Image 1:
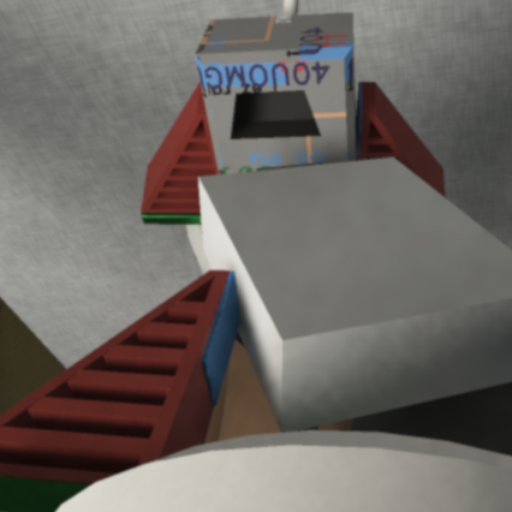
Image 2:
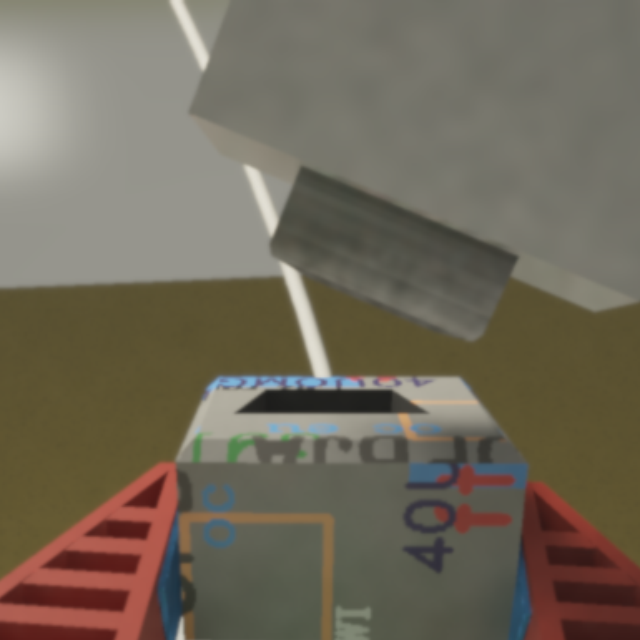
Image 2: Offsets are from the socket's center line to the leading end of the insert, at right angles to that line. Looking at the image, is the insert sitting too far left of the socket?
No
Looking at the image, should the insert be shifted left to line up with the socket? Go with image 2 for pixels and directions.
Yes
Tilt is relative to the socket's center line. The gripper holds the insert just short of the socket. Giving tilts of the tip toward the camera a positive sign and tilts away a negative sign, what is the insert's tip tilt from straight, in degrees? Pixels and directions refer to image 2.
+11°
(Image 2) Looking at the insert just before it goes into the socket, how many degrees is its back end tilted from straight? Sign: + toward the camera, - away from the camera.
-11°
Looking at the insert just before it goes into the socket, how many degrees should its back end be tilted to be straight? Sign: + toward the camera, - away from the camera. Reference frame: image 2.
+11°
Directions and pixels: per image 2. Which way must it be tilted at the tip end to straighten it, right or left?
right
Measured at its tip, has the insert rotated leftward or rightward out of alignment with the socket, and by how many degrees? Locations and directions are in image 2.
Leftward, 22°
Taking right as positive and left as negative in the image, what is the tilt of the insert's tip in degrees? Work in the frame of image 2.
-22°
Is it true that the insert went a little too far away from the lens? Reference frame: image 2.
No
